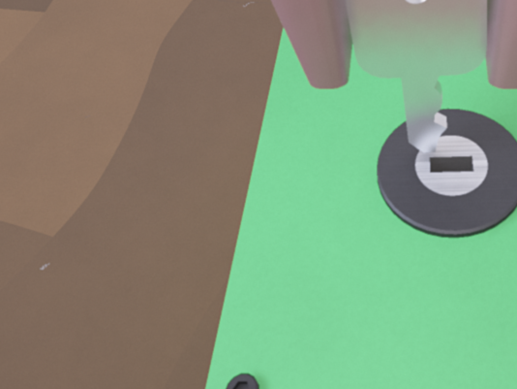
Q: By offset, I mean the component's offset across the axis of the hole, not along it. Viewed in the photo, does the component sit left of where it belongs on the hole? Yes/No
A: Yes
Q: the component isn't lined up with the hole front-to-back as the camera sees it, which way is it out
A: back, away from the camera
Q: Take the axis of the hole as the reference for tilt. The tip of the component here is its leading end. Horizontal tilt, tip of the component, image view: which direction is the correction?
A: Left
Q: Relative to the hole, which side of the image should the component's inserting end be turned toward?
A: Left
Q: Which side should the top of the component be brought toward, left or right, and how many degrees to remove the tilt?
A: Right, 3°
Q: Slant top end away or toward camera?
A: toward
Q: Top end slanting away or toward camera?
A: away
